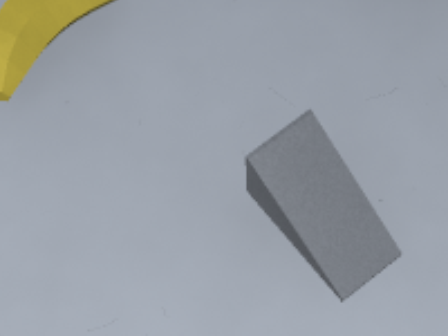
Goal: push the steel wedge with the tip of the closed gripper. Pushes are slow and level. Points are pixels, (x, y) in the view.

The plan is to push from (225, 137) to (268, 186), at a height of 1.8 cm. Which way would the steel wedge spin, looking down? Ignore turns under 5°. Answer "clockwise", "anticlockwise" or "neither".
anticlockwise
